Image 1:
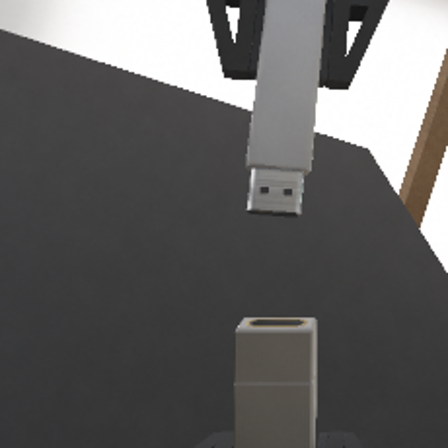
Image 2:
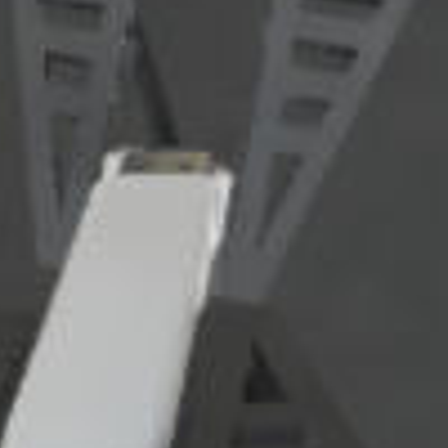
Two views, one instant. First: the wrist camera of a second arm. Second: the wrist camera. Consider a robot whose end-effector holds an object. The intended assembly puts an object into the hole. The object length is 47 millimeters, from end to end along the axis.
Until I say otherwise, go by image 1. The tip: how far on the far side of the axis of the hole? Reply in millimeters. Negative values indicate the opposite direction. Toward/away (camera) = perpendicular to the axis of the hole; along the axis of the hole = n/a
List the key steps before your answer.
Tip at [273, 214], hole at [276, 322]
Gap along the axis ≈ 17.5 mm
Pushed straight in, it lands at [272, 329]
Its miss has a component of 6.8 px closer to the camera
Scale that way ≈ 2.04 px/mm
Offset = 6.8 / 2.04 = 3.3 mm
Answer: -3.3

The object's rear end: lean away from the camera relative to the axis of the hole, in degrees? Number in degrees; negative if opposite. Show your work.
If it were straight, the object would be seen about 80° from end-on
It's seen about 103° from end-on
Its rear end leans 103 - 80 = 23° farther from the camera, so its tip points closer to the camera
Answer: 23

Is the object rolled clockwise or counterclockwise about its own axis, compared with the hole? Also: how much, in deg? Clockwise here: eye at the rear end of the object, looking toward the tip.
counterclockwise, 11°

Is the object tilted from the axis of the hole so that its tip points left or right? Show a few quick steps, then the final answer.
Tip at [273, 214]
30 mm back along its center line: [291, 40]
If it were straight, that would be at [275, 21]
The difference has a component of 17.1 px right
At about 6.12 px/mm, that's 17.1 / 6.12 = 2.8 mm
Its rear end leans asin(2.8 / 30) = 5° that way, so its tip points left
Answer: left

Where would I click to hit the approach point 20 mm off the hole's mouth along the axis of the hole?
[278, 195]

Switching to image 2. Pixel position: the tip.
[168, 165]

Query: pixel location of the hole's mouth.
[162, 198]

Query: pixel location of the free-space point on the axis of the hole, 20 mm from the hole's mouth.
[157, 208]

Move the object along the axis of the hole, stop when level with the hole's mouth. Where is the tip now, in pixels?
[171, 160]
